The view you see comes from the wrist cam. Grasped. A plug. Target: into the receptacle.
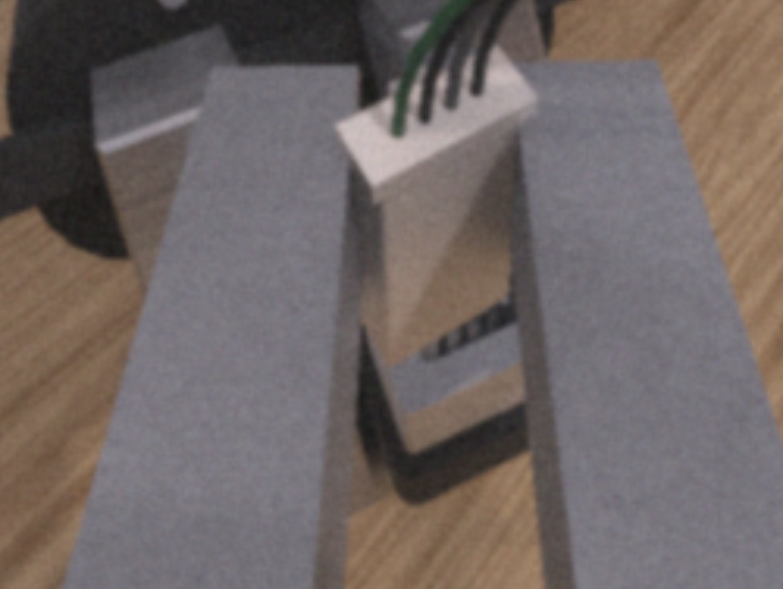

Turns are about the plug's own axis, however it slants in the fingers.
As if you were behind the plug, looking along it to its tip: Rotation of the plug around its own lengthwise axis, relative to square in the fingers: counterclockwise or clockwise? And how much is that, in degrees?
counterclockwise, 30°
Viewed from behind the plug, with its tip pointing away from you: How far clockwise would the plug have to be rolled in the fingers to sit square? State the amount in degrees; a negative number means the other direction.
+30
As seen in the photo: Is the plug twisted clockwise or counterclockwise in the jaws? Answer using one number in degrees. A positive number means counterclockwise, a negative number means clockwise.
+30
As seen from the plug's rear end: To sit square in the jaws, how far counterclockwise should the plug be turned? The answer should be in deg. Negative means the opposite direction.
-30
